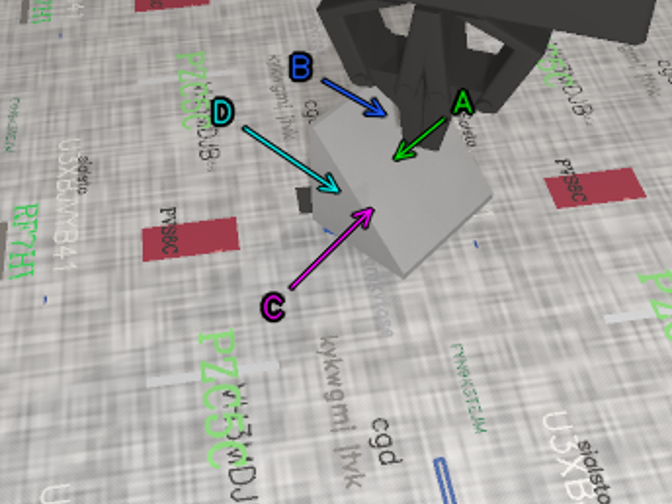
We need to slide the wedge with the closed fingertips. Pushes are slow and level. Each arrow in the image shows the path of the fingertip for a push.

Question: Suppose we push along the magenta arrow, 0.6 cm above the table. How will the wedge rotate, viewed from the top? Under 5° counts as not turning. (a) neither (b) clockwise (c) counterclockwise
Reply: a
